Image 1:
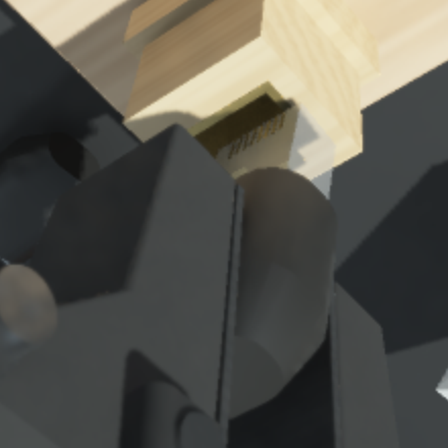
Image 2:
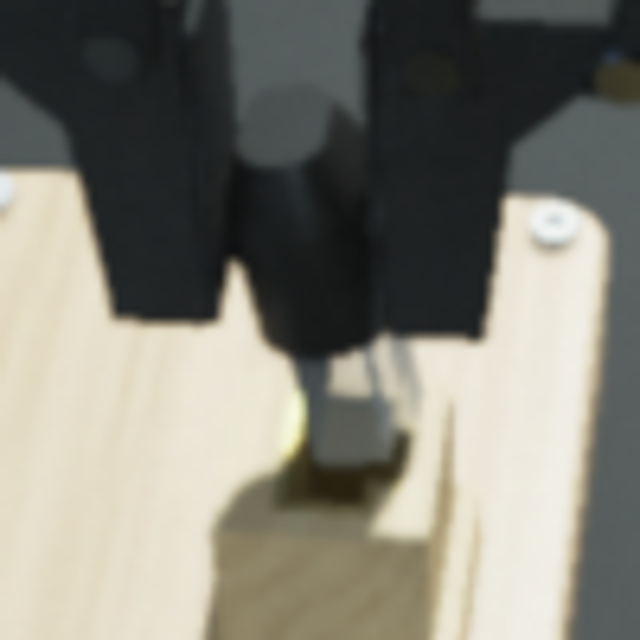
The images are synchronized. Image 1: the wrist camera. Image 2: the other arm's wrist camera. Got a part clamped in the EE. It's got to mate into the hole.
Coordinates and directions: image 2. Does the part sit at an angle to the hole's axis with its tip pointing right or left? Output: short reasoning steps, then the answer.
Tip at (362, 416)
30 mm back along its center line: (297, 172)
If it were straight, that would be at (346, 171)
The difference has a component of 48.9 px left
At about 11.97 px/mm, that's 48.9 / 11.97 = 4.1 mm
Its rear end leans asin(4.1 / 30) = 8° that way, so its tip points right
Answer: right

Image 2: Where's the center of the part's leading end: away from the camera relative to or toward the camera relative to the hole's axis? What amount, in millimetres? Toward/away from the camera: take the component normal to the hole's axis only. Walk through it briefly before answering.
Image 2: tip at (362, 416), hole at (332, 454)
Image 1: tip at (277, 146), hole at (243, 136)
Let g be the gap along the axis, d the offset away from image 2's camera, and s the offset to the right in image 2
s ≈ 2.9 mm
In image 2 it looks 3.1 mm out along the axis: 0.68 g + 0.73 d = 3.1
In image 1 it looks 0.7 mm out along the axis: 0.62 g - 0.63 d + 0.47 s = 0.7
Solving: g = 1.7 mm, d = 2.7 mm
Answer: away, 2.7 mm

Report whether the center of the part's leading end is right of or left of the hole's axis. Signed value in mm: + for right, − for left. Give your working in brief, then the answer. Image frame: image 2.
Tip at (362, 416), hole at (332, 454)
Gap along the axis ≈ 1.7 mm
Pushed straight in, it lands at (362, 429)
Its miss has a component of 32.2 px right
Scale that way ≈ 11.21 px/mm
Offset = 32.2 / 11.21 = 2.9 mm
Answer: +2.9

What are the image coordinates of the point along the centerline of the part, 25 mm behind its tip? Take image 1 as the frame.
(242, 293)

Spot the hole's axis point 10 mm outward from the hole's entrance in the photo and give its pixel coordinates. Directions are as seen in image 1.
(236, 195)

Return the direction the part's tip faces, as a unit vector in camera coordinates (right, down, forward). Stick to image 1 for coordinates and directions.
[0.10, -0.42, 0.90]

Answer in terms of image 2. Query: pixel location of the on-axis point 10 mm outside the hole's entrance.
(326, 376)

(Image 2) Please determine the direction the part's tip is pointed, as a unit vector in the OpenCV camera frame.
[0.14, 0.70, 0.70]

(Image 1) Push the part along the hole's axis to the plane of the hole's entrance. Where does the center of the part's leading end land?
(278, 137)

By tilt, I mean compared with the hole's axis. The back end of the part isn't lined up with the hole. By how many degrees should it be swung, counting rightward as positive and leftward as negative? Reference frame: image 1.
+5°

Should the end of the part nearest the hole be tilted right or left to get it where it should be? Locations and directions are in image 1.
left
